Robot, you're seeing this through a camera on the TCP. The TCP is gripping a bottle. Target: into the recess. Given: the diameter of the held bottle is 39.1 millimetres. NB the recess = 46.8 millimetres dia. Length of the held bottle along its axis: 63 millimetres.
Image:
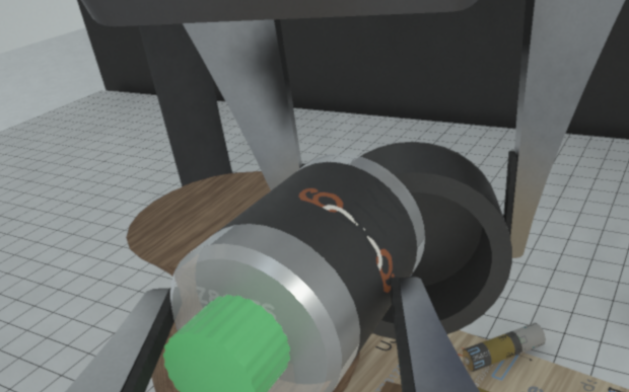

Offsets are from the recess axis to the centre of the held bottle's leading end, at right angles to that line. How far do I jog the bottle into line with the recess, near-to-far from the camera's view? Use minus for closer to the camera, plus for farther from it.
+22 mm

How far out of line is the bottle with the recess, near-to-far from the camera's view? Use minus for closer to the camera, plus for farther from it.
-22 mm

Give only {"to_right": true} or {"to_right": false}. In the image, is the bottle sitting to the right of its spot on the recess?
{"to_right": false}

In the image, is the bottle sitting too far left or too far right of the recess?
Left

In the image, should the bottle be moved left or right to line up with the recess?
Right

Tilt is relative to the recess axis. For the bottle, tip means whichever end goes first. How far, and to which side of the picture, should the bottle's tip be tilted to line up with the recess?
22° to the left

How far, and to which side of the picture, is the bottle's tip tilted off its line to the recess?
22° to the right

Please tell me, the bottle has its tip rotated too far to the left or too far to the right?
Too far to the right.
